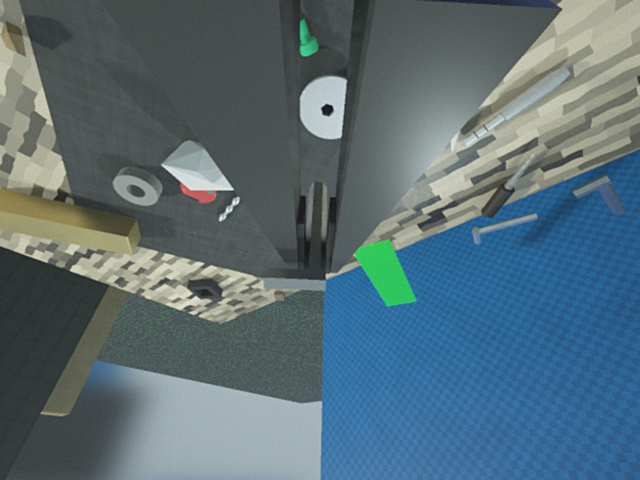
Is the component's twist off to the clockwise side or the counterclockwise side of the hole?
counterclockwise

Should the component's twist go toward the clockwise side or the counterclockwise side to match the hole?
clockwise

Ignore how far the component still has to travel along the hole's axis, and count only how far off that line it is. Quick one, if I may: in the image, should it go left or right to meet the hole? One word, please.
right
